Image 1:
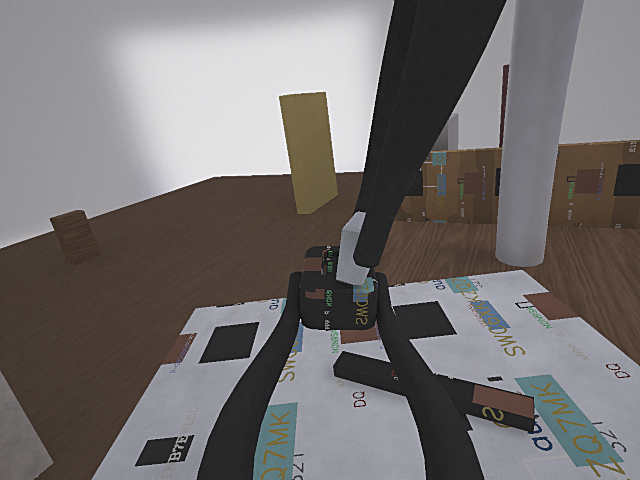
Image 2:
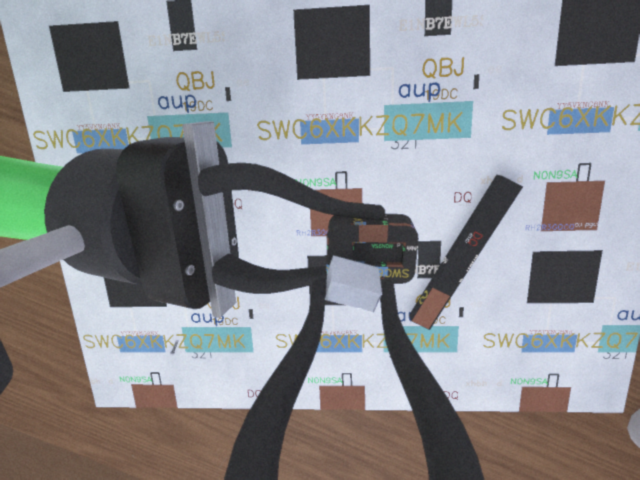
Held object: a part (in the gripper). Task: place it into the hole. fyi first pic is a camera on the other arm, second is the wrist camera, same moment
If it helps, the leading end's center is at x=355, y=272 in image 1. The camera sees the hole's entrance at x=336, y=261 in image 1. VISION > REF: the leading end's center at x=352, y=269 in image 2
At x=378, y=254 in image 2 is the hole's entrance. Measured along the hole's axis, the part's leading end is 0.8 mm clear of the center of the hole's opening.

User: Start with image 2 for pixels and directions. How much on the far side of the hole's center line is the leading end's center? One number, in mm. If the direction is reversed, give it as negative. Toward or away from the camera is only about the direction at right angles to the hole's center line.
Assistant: 5.6

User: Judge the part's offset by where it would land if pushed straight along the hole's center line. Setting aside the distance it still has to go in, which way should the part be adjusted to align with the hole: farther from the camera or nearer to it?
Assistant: Nearer

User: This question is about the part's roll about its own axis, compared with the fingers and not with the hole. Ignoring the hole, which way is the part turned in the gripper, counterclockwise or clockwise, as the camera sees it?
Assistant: It's turned clockwise in the gripper.

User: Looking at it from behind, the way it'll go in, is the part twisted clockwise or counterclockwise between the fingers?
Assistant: clockwise

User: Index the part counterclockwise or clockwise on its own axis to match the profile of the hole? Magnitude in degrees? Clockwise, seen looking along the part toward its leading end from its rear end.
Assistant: 16° counterclockwise

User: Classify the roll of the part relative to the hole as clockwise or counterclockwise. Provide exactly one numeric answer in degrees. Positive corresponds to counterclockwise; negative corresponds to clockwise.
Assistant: -16

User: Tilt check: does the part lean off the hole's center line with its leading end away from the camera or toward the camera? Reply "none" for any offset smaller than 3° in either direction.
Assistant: toward

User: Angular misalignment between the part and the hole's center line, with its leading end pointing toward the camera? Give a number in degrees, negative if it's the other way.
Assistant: 6

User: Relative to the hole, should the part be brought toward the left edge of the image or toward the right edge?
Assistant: It should be brought toward the right edge.

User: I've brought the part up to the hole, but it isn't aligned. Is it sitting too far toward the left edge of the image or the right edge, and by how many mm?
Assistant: The left edge, 11.4 mm
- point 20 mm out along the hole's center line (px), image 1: x=337, y=213
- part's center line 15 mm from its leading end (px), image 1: x=360, y=234
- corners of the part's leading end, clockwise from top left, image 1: x=351, y=260, x=369, y=264, x=359, y=286, x=339, y=281
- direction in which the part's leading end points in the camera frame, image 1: [-0.10, 0.93, 0.36]
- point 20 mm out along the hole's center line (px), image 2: x=382, y=277
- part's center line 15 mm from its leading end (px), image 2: x=352, y=290
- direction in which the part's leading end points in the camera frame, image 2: [0.06, -0.46, 0.88]
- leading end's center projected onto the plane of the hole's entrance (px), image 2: x=352, y=268
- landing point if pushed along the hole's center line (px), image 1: x=355, y=274

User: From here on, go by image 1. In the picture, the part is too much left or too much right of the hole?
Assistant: Too much right
